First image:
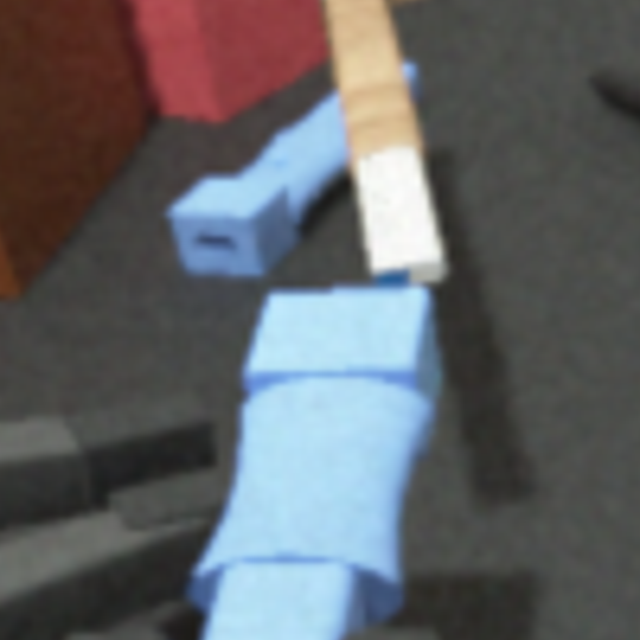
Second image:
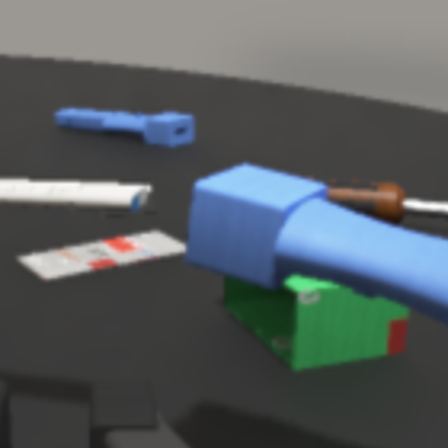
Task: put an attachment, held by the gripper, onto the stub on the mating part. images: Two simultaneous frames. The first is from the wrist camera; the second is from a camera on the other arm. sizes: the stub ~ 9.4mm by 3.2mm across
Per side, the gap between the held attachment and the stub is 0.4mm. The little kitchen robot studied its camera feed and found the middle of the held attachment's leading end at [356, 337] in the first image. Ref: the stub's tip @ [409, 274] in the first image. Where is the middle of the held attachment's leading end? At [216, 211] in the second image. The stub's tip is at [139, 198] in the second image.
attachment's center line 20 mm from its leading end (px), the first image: [331, 442]
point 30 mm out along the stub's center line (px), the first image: [431, 387]
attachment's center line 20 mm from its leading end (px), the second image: [328, 243]
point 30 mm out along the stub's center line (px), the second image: [305, 210]
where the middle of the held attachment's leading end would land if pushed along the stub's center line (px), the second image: [124, 206]
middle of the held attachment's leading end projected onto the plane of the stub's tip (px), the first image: [349, 280]
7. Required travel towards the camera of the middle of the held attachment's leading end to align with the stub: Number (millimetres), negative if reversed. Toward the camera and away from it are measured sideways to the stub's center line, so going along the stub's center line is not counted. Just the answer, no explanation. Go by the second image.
-8
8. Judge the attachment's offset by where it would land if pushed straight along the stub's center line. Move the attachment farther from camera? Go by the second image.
Yes
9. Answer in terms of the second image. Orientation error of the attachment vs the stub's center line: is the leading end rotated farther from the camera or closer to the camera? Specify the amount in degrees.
11° farther
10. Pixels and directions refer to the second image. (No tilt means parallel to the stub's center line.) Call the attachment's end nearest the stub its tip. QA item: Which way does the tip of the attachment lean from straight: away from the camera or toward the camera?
The tip leans 11° away from the camera.
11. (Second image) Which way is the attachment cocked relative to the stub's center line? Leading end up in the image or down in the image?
up
